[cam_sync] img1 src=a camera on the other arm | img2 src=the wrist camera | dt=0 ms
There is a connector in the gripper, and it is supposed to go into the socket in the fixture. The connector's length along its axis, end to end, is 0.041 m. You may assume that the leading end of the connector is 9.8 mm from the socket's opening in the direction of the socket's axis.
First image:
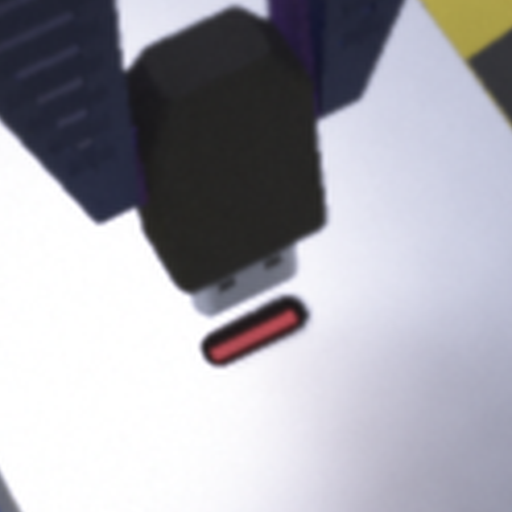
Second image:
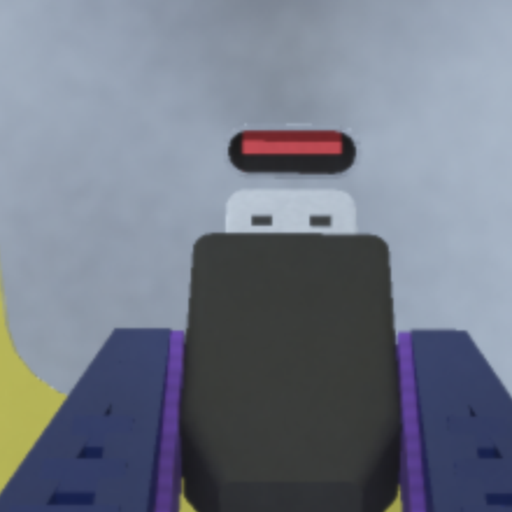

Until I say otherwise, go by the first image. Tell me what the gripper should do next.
It's lined up and straight, so guide it straight in.
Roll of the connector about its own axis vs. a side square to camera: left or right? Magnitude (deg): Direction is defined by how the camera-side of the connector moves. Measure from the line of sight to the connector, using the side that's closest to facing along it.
Right, 19 deg
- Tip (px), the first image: (244, 284)
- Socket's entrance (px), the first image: (253, 331)
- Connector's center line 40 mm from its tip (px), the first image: (205, 55)
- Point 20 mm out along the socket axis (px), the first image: (235, 231)
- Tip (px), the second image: (291, 208)
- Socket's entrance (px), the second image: (292, 152)
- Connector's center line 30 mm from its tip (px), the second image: (291, 421)
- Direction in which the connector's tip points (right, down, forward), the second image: [-0.03, -0.67, 0.74]
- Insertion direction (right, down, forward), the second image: [-0.03, -0.67, 0.74]
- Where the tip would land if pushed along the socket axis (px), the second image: (291, 151)
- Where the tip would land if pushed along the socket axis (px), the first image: (252, 331)
